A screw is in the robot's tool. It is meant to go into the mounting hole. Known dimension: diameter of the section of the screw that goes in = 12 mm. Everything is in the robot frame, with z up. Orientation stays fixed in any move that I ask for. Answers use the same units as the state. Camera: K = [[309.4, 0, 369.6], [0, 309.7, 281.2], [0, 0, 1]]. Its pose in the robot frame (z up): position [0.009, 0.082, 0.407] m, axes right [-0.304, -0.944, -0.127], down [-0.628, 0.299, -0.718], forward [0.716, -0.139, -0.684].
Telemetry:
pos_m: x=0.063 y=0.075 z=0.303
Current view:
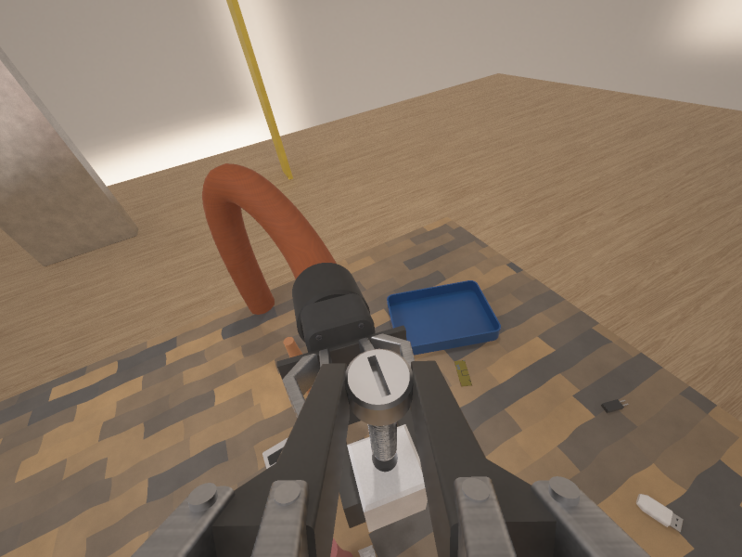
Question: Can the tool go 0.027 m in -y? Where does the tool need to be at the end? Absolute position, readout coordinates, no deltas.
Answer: x=0.063 y=0.048 z=0.303
